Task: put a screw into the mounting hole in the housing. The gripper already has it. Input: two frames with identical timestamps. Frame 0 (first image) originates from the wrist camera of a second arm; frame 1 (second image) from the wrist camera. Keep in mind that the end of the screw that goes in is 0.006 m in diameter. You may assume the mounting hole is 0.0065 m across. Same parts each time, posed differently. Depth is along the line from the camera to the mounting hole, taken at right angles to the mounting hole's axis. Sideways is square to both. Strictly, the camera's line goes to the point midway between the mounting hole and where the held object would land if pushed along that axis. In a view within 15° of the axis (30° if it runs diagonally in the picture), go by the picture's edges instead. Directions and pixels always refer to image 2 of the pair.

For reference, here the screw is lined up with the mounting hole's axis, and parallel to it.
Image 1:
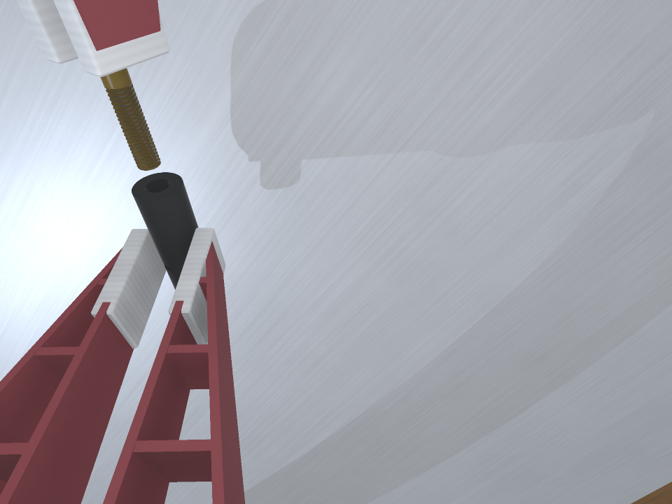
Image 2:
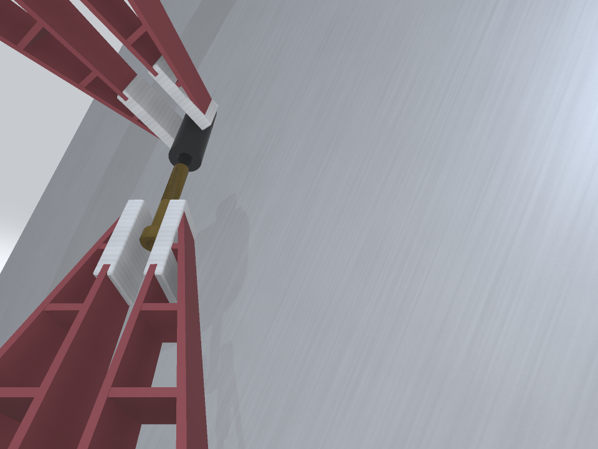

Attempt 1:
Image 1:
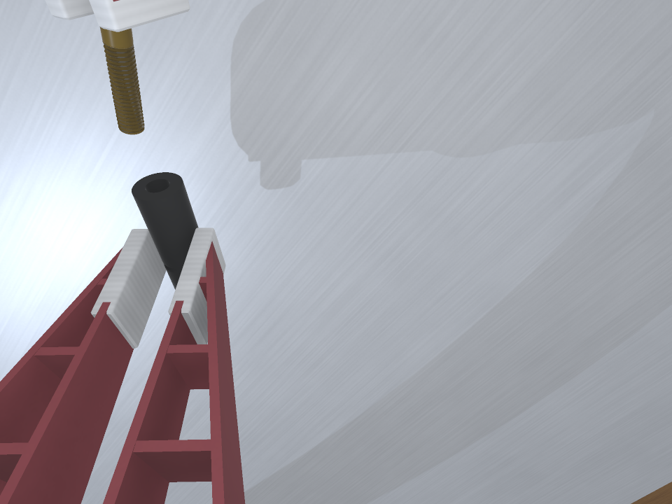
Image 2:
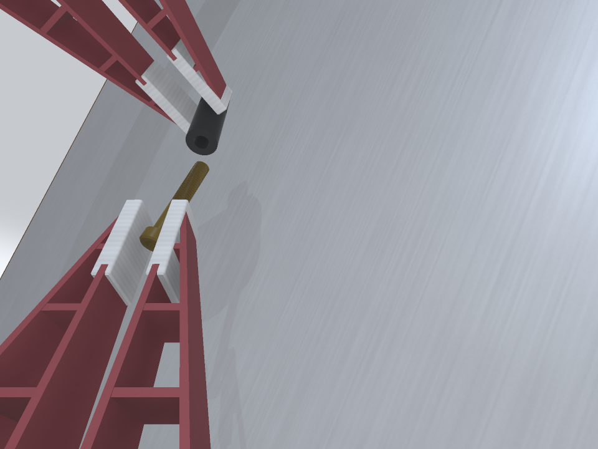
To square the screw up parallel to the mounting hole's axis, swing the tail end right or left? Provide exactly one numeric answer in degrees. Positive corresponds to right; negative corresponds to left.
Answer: +11.4
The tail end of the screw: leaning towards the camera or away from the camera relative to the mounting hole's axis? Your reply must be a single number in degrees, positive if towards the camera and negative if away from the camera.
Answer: -10.0
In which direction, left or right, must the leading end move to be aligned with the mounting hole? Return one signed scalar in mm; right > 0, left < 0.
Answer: -3.2
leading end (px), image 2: (202, 166)
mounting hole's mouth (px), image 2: (201, 142)

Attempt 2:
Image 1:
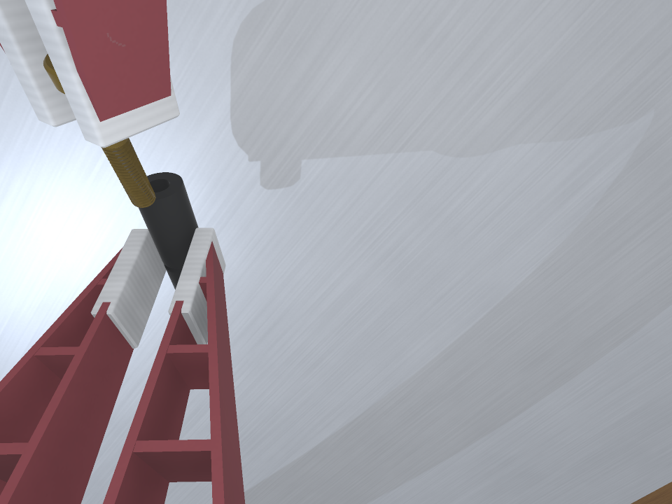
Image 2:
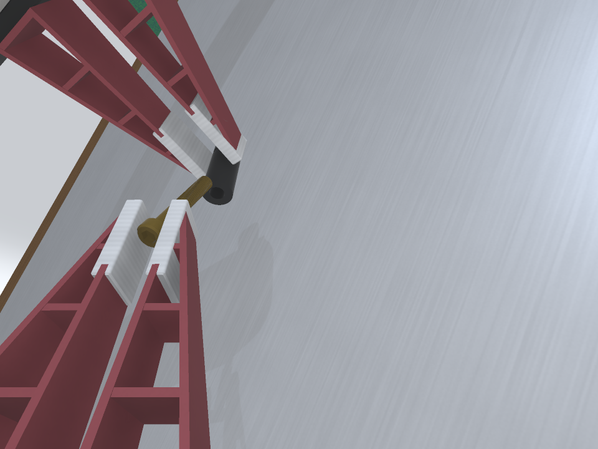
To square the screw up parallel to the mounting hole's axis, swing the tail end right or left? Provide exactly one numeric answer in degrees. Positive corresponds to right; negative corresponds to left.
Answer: +16.9
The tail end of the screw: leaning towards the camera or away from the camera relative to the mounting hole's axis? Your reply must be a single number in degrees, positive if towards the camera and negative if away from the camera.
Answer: +3.6
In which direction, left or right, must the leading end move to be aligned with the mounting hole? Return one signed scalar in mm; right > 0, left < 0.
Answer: +5.6
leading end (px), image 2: (205, 182)
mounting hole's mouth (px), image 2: (217, 193)

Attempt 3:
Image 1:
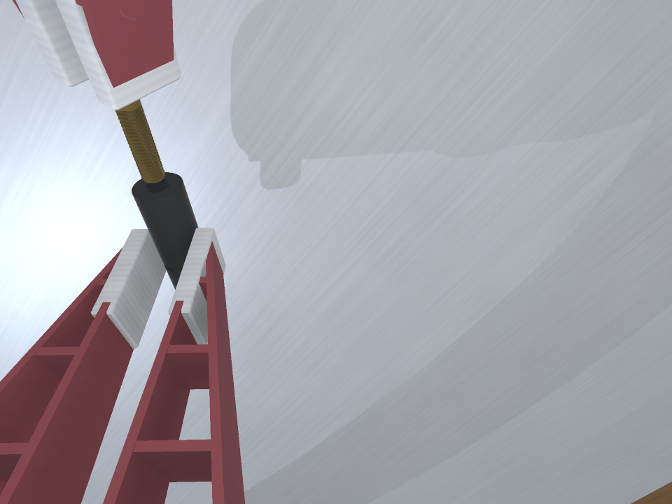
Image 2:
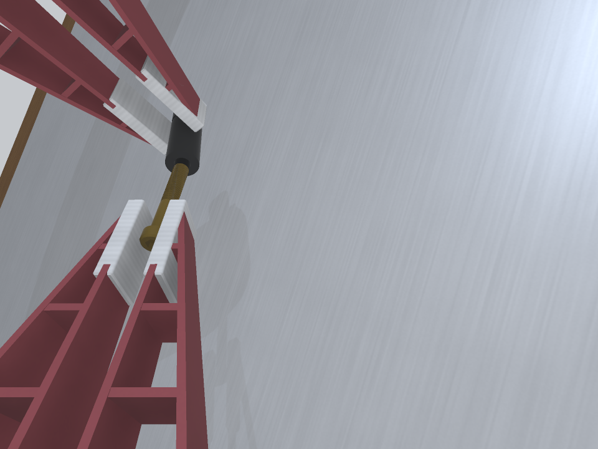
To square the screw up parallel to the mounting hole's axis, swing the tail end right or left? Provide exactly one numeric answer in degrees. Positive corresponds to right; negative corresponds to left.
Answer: +8.2
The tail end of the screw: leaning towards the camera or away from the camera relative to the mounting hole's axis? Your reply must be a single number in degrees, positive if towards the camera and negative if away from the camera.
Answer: +0.5
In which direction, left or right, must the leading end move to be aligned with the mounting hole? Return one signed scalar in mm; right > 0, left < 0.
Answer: +0.1
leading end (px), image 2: (181, 168)
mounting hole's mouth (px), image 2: (182, 164)

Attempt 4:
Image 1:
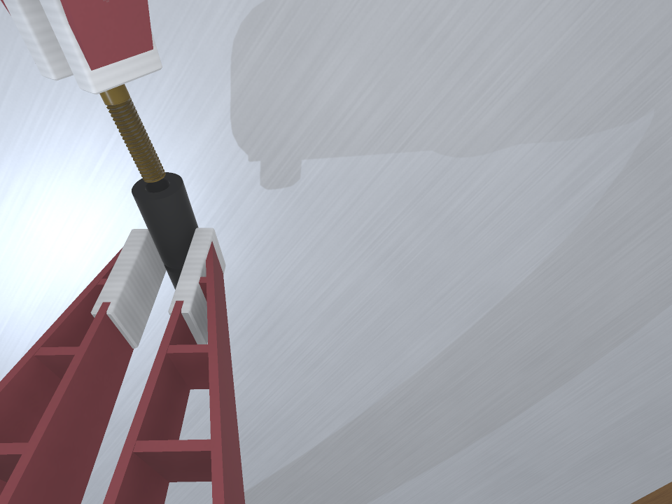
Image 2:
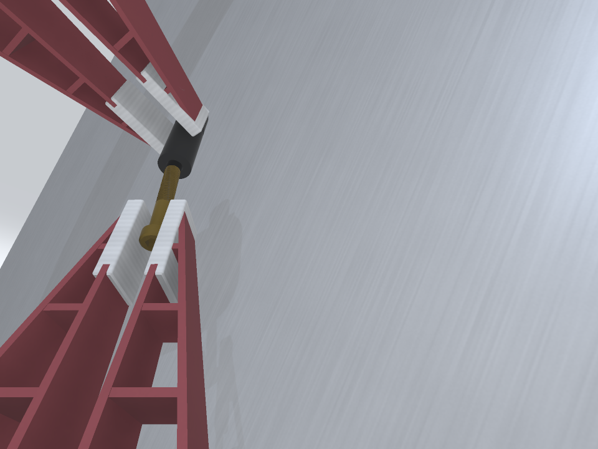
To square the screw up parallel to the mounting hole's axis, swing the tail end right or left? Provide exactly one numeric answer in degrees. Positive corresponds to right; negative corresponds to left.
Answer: -3.8
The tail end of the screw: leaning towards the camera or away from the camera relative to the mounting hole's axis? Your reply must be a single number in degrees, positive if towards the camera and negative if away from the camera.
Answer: +4.4
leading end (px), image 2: (172, 170)
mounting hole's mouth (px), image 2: (174, 166)
